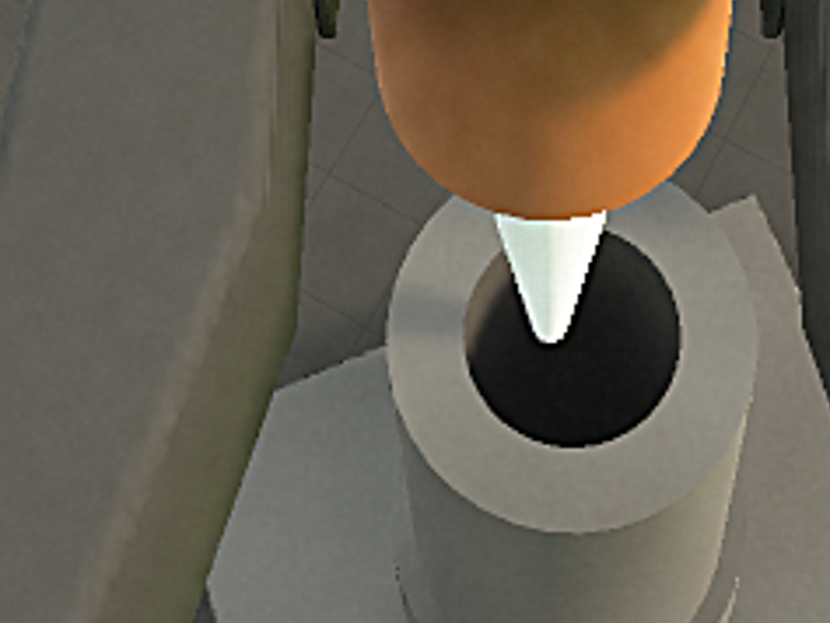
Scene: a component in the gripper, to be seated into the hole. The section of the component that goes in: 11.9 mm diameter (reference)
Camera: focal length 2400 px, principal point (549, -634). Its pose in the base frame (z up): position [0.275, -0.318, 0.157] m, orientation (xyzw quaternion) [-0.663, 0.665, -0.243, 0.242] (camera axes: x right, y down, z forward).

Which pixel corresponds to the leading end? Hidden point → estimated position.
(549, 325)
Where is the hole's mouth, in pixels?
(572, 333)
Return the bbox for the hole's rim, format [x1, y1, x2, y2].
[463, 225, 680, 447]
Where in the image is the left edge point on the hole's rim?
(463, 331)
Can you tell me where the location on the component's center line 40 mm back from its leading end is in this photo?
(549, 92)
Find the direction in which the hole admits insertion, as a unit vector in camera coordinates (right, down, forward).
[0.00, 0.64, 0.76]
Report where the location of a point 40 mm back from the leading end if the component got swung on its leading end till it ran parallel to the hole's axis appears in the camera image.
(549, 92)
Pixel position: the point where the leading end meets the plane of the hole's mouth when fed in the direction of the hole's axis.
(549, 333)
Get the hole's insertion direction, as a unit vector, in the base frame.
[0.00, 0.00, -1.00]
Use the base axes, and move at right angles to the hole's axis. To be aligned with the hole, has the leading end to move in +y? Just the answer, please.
no
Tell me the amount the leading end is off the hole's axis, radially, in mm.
1.6 mm
